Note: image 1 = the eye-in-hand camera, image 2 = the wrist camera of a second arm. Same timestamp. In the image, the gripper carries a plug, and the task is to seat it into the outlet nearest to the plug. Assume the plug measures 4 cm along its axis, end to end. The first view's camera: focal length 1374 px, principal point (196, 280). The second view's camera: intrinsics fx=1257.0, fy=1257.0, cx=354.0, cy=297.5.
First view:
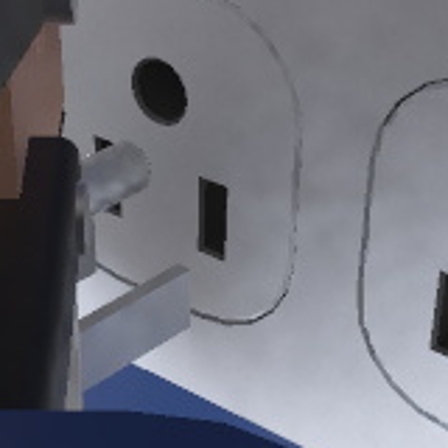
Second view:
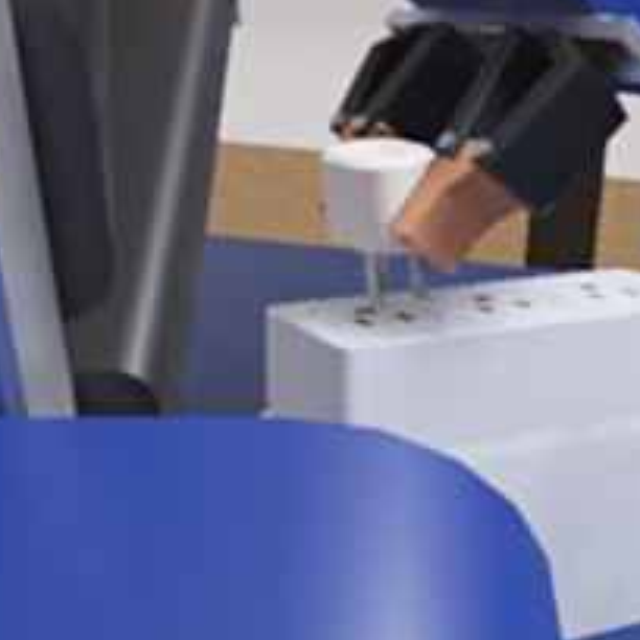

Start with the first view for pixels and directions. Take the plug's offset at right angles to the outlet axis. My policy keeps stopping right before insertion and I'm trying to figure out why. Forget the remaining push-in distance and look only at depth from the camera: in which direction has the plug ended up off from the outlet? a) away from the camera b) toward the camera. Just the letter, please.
a
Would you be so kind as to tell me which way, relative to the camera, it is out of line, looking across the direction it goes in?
Away from the camera
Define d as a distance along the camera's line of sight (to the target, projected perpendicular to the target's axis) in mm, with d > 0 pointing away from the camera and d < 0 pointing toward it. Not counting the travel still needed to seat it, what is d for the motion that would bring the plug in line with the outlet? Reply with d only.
-1.7
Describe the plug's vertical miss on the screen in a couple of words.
Too far down
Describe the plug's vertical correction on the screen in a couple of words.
Move it up
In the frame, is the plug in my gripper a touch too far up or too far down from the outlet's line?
down
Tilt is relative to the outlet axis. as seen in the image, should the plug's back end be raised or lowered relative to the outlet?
it should be lowered.
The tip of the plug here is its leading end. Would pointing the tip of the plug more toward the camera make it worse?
Yes
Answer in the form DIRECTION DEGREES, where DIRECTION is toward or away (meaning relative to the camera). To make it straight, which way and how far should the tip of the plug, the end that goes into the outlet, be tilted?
away 6
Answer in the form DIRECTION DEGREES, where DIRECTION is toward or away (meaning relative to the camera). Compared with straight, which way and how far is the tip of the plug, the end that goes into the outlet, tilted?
toward 6
